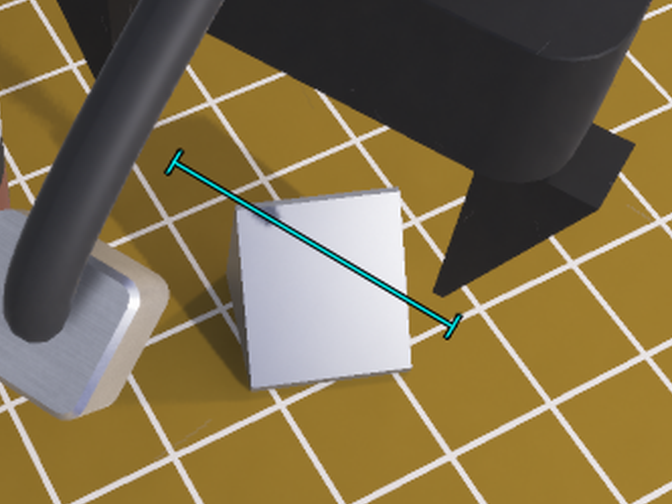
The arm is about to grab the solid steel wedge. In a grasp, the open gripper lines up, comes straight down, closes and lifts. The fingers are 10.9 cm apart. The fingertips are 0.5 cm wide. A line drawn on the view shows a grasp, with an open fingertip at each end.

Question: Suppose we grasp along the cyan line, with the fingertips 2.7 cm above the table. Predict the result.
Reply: It slips out of the fingers as they lift.
